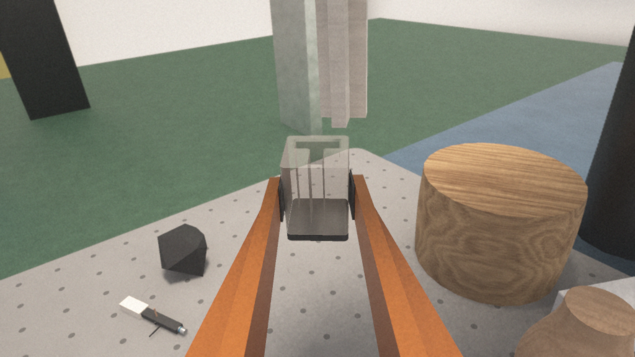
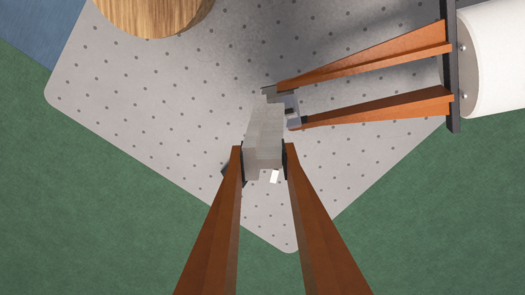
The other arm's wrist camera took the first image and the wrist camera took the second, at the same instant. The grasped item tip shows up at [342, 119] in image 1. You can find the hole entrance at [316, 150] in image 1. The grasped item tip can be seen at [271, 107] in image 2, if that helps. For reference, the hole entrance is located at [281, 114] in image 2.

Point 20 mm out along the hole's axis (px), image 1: [314, 106]
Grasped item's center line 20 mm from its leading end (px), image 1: [340, 72]
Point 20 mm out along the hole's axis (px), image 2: [283, 123]
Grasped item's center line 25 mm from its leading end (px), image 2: [269, 120]
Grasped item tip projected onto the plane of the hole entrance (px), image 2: [270, 102]
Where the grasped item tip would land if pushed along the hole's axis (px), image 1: [342, 143]

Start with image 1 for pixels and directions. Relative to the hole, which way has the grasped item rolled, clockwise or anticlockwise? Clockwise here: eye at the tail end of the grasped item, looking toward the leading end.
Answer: Clockwise

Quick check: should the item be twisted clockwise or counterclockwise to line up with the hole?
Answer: counterclockwise

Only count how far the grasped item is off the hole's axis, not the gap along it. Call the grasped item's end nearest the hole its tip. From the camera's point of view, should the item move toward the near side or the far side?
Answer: Toward the near side.

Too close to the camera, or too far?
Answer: Too far.

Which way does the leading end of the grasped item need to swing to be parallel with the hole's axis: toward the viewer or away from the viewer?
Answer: Away

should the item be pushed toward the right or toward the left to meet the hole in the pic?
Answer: toward the left

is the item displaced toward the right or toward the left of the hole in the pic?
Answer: toward the right

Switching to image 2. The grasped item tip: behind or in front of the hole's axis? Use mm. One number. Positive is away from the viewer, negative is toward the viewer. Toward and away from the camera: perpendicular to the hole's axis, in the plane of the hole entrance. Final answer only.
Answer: -10.9

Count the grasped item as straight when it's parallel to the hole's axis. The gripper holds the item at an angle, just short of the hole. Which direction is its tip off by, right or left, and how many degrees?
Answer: Right, 6 degrees
